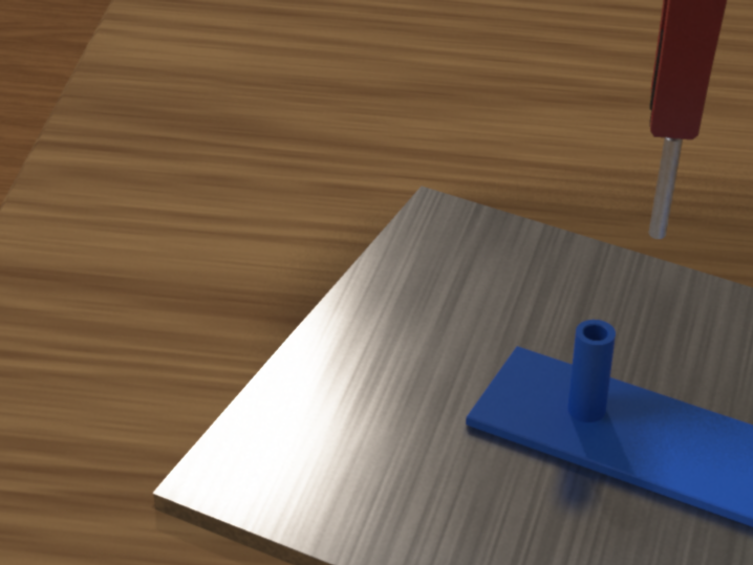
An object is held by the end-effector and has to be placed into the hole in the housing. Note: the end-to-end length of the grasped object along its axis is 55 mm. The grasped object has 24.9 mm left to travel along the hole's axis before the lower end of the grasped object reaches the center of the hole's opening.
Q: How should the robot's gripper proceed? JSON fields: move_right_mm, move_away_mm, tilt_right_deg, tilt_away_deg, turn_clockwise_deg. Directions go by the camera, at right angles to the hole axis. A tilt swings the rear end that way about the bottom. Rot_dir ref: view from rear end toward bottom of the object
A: {"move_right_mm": -9.7, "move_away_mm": -2.2, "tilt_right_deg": -1, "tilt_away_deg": 5, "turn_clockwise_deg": 0}
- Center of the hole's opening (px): [595, 332]
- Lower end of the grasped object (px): [657, 234]
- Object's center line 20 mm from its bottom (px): [670, 154]
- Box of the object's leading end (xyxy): [648, 228, 665, 240]
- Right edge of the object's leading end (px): [665, 235]
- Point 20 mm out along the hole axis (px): [604, 255]
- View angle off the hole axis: 50.1 degrees
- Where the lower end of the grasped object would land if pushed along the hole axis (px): [643, 331]
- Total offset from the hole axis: 10.0 mm
